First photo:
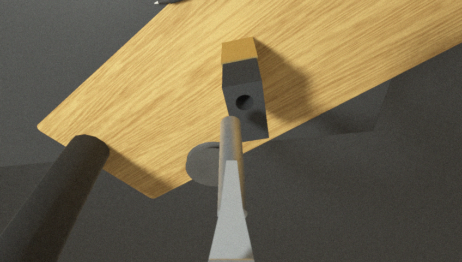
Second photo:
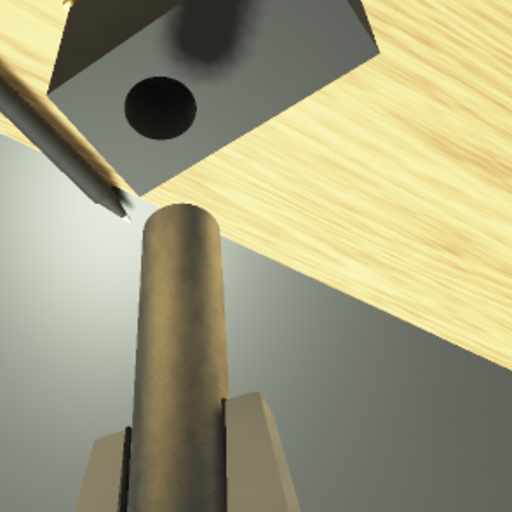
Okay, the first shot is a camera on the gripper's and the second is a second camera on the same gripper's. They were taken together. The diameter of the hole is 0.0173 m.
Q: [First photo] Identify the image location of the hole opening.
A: (244, 102)
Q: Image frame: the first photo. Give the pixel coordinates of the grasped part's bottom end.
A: (230, 124)
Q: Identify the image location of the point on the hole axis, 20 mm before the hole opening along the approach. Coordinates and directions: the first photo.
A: (245, 115)
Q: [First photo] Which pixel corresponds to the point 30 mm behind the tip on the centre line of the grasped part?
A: (231, 149)
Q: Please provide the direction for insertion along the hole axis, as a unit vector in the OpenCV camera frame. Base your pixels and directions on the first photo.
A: [-0.01, -0.64, 0.77]
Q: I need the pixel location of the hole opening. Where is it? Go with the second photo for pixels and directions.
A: (160, 109)
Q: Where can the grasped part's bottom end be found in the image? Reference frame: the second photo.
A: (181, 235)
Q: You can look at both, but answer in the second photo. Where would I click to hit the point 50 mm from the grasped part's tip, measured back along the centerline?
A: (181, 408)
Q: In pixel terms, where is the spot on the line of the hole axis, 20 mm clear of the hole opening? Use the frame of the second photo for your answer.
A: (157, 154)
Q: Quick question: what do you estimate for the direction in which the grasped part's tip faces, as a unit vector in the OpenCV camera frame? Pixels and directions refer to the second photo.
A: [0.00, -0.62, 0.78]
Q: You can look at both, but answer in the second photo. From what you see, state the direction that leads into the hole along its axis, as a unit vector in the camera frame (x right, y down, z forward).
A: [0.01, -0.63, 0.78]
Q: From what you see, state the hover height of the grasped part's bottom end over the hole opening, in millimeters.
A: 33 mm
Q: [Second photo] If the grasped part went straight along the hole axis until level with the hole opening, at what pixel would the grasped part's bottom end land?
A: (182, 153)
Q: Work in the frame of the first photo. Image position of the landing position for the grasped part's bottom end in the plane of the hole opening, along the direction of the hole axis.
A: (230, 102)
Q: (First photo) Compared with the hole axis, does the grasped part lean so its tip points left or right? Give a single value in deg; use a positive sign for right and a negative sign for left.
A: 0
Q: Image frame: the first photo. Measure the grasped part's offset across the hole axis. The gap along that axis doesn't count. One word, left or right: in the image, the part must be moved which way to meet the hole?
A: right
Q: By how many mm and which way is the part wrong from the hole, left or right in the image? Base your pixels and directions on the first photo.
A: 14 mm left
